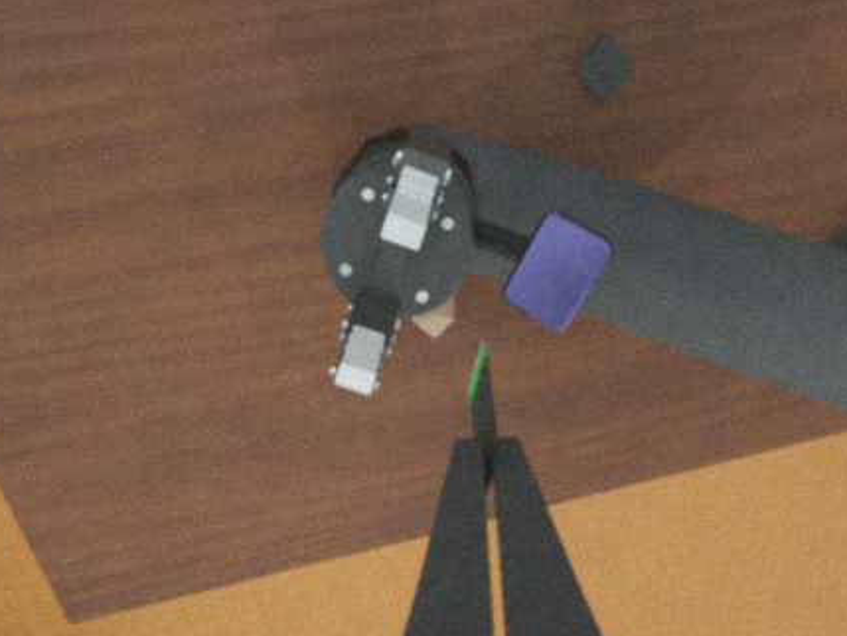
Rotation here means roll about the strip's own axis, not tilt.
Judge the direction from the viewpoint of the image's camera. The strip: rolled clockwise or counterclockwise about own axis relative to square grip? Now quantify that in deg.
Clockwise, 17°
